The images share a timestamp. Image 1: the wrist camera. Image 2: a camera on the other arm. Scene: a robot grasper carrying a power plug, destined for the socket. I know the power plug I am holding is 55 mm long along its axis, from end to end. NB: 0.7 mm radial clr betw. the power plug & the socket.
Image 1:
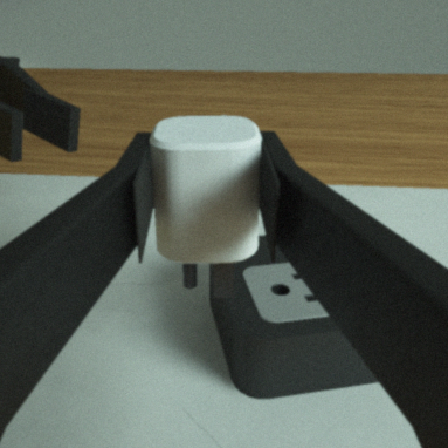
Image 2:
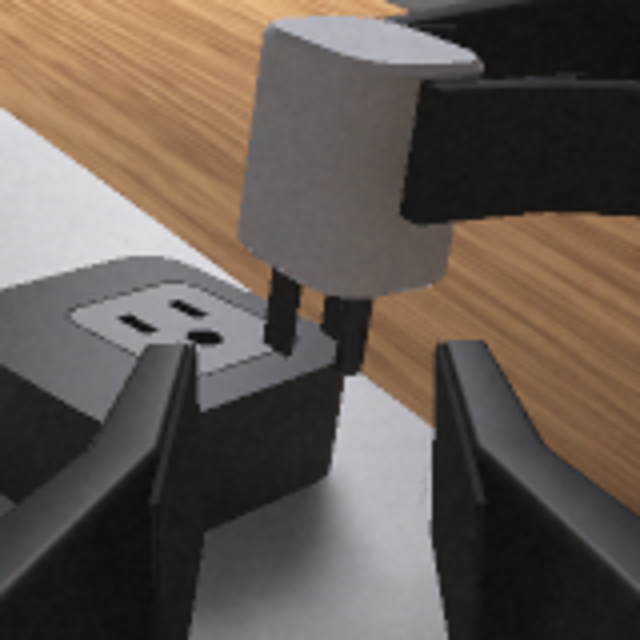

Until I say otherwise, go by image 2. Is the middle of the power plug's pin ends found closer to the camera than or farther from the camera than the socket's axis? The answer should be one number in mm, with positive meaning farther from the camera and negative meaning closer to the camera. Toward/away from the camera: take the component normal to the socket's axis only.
-19.7
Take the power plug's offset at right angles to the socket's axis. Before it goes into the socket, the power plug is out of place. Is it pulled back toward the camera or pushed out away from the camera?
Pulled back
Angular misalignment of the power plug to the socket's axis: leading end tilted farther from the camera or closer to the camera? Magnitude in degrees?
0°
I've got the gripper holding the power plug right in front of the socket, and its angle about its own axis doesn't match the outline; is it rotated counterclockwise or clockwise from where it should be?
It's rotated 10° clockwise from where it should be.
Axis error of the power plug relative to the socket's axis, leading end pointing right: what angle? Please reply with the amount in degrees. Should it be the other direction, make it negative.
0
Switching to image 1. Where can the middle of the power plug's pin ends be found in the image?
(207, 285)
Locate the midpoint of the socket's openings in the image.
(296, 287)
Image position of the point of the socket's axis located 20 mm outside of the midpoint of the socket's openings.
(300, 238)
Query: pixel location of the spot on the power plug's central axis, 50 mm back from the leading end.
(205, 144)
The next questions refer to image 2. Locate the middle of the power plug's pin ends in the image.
(324, 356)
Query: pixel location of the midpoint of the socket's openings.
(182, 326)
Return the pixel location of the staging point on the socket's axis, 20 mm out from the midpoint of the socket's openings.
(192, 223)
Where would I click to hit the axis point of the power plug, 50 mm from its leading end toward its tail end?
(370, 68)
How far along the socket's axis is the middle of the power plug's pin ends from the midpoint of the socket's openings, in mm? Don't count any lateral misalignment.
6.4 mm
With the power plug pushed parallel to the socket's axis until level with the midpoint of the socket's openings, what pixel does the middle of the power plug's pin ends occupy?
(319, 390)
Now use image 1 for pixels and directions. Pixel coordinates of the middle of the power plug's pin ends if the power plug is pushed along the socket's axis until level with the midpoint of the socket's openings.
(207, 300)
